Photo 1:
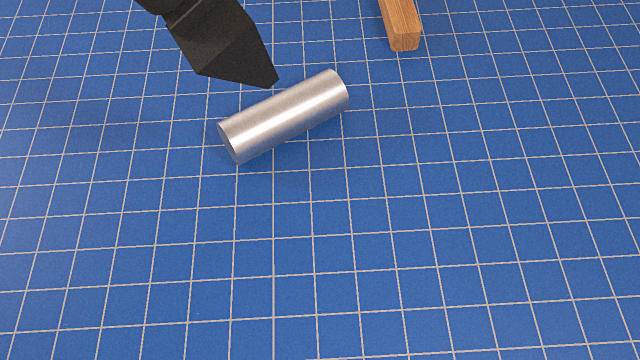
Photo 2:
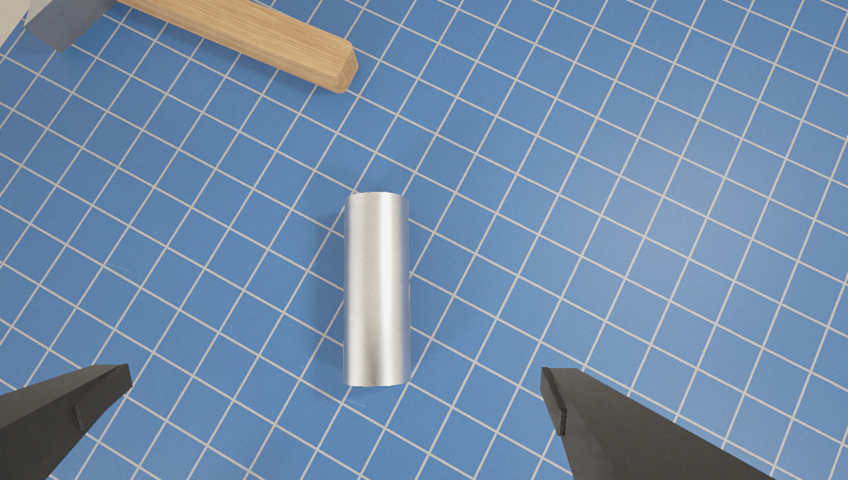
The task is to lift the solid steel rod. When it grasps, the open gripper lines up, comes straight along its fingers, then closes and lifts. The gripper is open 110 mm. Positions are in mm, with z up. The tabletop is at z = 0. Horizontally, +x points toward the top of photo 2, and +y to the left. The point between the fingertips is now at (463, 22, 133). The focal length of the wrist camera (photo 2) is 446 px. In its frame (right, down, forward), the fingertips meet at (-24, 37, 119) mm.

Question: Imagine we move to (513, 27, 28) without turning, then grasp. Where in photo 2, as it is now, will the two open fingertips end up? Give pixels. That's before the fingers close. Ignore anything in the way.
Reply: (269, 249) and (480, 249)

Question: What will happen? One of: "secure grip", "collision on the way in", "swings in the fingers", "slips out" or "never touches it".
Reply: slips out

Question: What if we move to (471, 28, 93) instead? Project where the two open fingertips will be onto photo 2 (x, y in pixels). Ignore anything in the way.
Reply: (192, 338) and (496, 340)

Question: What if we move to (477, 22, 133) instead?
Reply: (137, 322) and (538, 324)

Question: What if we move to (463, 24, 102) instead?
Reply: (188, 362) and (513, 365)

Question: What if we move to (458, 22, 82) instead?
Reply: (220, 371) and (509, 373)
